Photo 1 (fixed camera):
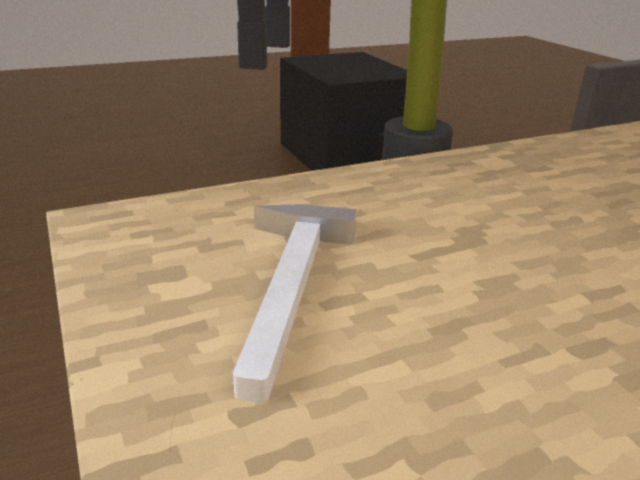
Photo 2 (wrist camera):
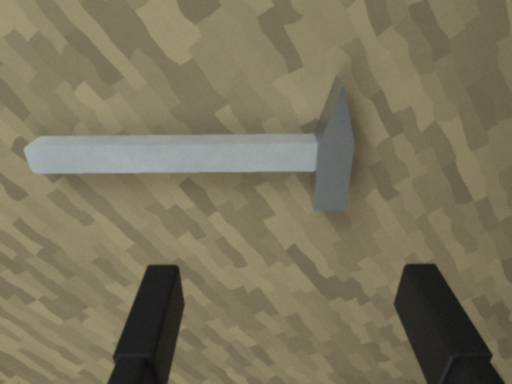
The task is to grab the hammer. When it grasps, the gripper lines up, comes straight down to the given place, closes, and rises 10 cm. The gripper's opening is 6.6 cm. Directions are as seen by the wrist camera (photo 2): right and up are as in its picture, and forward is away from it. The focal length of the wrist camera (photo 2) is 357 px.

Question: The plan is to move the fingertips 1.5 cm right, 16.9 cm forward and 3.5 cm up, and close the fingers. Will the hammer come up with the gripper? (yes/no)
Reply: no

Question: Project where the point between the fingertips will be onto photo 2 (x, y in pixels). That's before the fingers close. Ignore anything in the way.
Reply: (288, 184)

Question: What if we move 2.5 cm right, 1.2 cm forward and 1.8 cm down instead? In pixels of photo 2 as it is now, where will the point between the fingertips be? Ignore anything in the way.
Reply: (361, 329)

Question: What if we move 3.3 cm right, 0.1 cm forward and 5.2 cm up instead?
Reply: (395, 117)

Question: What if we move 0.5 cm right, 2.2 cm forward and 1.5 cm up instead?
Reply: (298, 230)

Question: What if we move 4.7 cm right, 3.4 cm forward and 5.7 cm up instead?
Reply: (399, 122)
